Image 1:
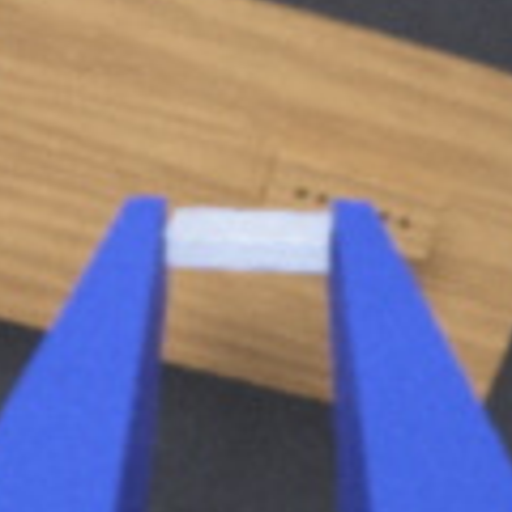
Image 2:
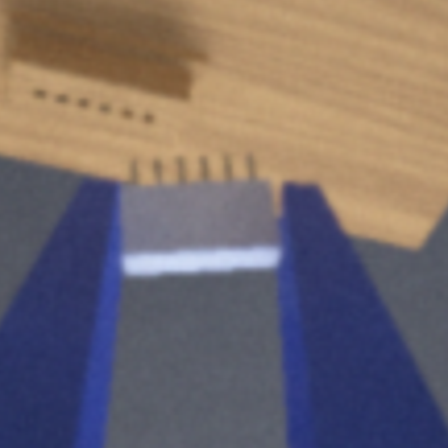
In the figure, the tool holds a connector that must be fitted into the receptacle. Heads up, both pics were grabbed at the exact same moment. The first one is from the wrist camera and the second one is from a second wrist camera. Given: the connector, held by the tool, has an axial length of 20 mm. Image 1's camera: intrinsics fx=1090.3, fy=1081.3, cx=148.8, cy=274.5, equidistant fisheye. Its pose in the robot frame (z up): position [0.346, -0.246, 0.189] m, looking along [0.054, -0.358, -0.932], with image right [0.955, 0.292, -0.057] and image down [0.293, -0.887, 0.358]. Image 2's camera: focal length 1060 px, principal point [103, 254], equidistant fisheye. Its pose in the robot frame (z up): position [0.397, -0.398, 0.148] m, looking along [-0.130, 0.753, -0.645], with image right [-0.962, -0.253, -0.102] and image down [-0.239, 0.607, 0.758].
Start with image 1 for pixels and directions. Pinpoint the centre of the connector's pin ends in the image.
[257, 212]
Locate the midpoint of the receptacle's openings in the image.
[353, 209]
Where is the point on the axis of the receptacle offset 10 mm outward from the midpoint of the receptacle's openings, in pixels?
[361, 229]
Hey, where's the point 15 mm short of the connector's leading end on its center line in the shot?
[248, 242]
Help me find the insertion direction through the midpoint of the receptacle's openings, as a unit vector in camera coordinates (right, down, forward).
[0.06, -0.36, 0.93]
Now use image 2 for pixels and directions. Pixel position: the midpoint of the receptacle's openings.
[94, 106]
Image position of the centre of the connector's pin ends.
[191, 158]
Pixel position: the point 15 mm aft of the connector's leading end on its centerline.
[199, 233]
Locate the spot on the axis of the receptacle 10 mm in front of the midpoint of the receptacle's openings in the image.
[87, 149]
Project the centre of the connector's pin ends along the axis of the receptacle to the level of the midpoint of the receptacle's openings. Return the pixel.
[194, 119]
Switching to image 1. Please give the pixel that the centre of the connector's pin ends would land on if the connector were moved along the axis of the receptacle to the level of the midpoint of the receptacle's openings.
[255, 195]
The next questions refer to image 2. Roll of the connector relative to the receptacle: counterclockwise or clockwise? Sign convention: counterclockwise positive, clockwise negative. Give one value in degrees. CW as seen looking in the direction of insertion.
16
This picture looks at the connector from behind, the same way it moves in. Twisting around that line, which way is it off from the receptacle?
Counterclockwise.
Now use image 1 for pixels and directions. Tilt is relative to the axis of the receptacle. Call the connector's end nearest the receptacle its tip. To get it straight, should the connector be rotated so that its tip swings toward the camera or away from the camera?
Toward the camera
